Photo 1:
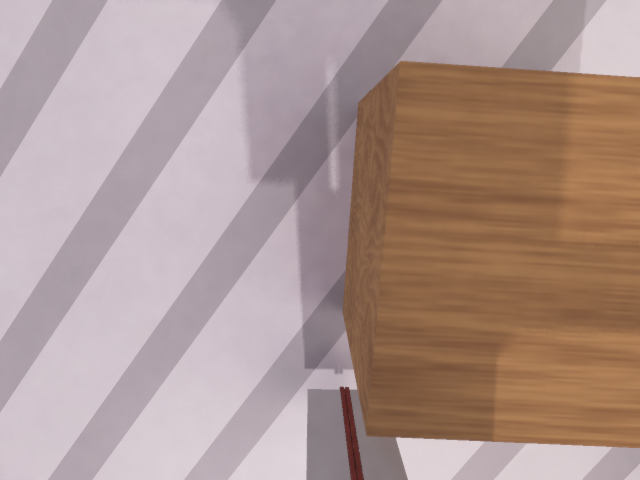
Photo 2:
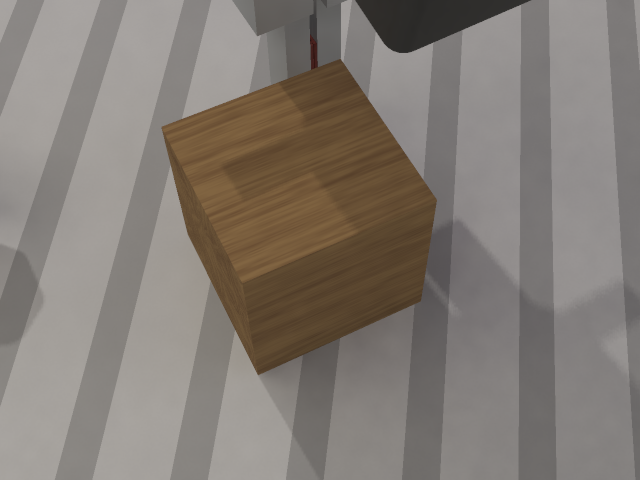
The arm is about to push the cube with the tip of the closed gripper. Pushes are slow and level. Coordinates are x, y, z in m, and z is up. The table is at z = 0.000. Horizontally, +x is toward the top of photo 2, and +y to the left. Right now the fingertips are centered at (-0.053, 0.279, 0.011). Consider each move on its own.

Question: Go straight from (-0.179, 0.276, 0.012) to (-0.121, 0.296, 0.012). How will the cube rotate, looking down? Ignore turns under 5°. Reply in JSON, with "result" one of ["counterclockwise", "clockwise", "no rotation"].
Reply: {"result": "clockwise"}

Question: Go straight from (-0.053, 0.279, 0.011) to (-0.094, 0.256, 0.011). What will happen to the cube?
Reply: It slides, and turns clockwise by about 30° (seen from above).

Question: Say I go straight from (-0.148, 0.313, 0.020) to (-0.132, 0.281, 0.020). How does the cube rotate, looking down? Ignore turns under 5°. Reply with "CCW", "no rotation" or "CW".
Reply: CCW

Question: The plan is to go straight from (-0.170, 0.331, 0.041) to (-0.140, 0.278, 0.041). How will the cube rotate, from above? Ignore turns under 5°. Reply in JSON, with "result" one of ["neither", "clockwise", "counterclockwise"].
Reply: {"result": "counterclockwise"}

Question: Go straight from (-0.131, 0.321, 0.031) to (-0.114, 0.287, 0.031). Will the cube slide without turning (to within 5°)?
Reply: Yes

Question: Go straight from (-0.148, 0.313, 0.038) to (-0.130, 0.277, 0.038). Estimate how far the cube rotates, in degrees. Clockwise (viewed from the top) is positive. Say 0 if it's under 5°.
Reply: -26

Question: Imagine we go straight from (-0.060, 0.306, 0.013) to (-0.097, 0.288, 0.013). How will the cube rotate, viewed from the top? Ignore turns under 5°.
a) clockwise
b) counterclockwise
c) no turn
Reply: c

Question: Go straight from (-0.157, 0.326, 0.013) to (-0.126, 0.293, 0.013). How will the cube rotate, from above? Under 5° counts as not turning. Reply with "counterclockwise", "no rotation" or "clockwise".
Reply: no rotation

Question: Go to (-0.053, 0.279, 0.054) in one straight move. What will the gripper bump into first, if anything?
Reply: Nothing

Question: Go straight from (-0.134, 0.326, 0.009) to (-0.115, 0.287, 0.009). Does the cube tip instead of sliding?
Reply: No.

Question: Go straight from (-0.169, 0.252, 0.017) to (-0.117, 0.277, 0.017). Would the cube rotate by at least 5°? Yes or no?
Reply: No

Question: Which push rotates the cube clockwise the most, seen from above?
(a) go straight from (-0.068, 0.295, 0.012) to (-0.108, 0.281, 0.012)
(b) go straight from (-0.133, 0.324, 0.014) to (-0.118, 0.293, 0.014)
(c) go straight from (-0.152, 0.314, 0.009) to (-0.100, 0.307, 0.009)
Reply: (c)

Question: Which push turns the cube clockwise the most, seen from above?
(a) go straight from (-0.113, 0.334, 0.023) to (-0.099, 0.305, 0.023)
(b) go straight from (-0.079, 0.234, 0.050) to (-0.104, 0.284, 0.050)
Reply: (a)
